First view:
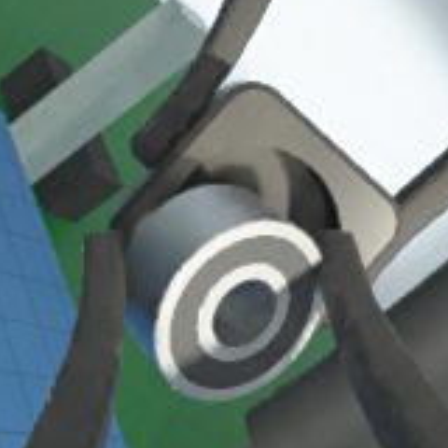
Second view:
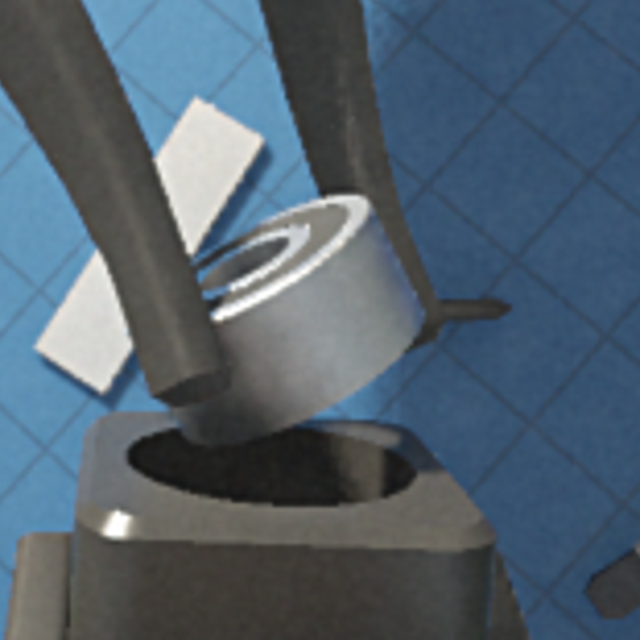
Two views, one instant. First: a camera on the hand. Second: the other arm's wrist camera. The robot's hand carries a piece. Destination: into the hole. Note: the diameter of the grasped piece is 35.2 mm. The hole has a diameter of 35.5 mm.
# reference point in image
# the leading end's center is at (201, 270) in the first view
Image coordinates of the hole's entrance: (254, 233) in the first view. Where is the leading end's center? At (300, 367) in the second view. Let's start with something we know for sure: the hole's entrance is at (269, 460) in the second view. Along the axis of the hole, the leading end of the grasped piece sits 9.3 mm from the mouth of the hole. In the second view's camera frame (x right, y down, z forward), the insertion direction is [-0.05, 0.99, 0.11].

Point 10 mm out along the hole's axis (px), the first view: (260, 243)
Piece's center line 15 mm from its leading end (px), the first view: (242, 311)
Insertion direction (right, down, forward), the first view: [-0.02, 0.02, 1.00]
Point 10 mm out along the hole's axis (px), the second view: (274, 379)
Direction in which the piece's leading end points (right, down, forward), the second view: [0.47, 0.86, 0.20]
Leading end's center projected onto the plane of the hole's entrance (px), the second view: (295, 436)
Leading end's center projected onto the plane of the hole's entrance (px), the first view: (198, 259)

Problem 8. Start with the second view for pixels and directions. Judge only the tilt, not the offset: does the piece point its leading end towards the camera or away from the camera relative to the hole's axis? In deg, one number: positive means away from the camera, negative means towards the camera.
10

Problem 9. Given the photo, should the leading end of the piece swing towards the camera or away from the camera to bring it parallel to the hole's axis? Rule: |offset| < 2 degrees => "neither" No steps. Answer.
Towards

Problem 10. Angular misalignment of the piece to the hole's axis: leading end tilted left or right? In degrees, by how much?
Right, 30 degrees

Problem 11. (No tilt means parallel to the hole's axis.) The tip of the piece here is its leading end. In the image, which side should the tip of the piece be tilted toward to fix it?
Left

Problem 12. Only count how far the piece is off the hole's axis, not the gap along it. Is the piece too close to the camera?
No.
